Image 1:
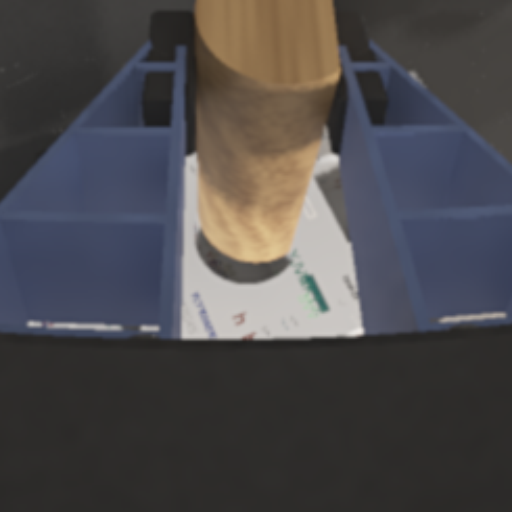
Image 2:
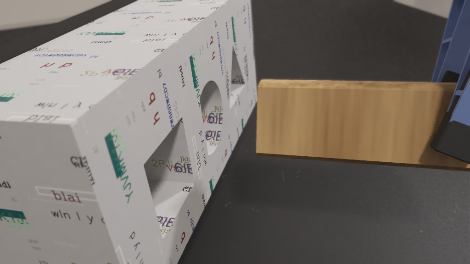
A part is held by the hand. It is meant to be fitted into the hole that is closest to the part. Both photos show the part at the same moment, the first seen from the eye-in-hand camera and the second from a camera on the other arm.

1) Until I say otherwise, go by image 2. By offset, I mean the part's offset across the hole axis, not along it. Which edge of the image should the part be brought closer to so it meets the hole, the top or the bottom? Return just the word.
bottom
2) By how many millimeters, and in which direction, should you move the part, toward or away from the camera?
1 mm away from the camera
